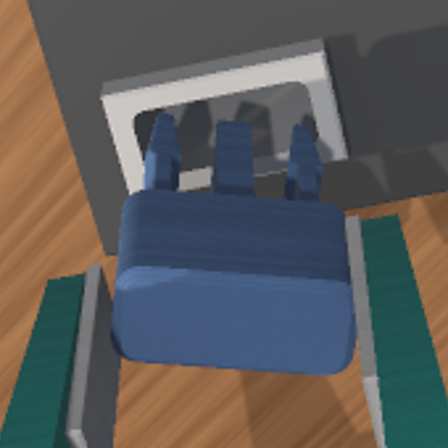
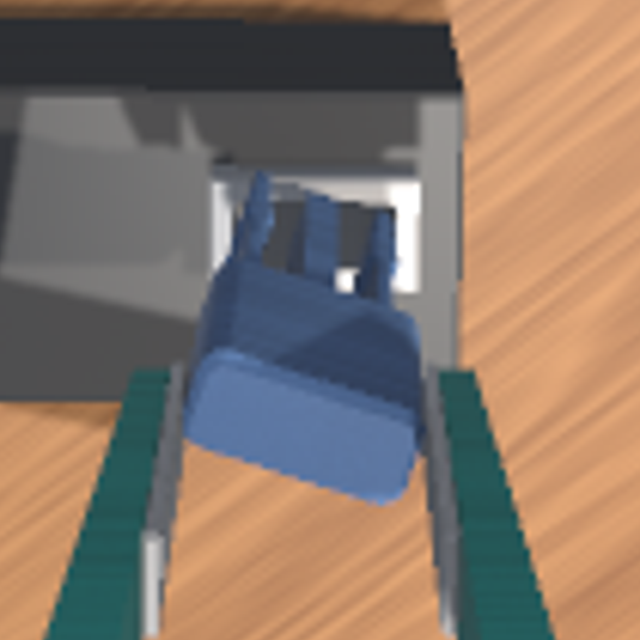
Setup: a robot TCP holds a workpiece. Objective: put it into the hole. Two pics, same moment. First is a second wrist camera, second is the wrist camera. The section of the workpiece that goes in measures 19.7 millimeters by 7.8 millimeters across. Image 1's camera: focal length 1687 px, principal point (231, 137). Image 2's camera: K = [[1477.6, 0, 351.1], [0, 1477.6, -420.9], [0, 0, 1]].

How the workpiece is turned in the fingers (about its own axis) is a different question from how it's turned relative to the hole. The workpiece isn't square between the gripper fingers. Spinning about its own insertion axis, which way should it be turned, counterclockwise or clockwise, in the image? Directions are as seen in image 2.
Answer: counterclockwise

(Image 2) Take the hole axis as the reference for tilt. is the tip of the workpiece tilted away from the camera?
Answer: no

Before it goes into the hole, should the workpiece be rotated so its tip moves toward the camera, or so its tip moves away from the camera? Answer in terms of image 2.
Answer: It should be rotated so its tip moves away from the camera.

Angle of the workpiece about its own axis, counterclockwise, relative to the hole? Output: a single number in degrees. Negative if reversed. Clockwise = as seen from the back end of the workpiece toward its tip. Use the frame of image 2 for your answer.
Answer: -18.1

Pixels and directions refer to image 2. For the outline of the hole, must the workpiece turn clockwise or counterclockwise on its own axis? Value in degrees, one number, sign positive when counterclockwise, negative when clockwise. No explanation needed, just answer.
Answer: 18.1

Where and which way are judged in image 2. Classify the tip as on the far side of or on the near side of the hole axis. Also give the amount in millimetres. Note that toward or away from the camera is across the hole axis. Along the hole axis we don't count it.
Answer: 2.4 mm to the near side

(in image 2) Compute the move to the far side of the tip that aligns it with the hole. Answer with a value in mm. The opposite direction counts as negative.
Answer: 2.4

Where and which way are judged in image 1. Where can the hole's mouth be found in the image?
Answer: (225, 129)

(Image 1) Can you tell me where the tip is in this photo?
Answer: (230, 149)

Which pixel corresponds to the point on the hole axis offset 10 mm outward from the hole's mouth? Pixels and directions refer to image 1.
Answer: (225, 172)

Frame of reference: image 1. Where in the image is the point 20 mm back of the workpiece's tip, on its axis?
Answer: (233, 232)

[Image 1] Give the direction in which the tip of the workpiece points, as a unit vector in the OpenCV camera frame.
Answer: [-0.01, -0.43, 0.90]

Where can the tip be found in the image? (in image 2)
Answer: (314, 220)

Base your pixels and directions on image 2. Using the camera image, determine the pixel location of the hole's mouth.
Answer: (314, 236)

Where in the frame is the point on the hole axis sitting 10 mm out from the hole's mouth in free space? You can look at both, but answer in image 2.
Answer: (313, 279)

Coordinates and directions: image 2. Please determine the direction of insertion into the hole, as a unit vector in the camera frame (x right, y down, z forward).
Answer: [-0.02, -0.06, 1.00]

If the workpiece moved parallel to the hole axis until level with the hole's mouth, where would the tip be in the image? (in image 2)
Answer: (314, 218)

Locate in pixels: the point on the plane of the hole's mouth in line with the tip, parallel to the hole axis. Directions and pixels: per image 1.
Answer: (230, 147)
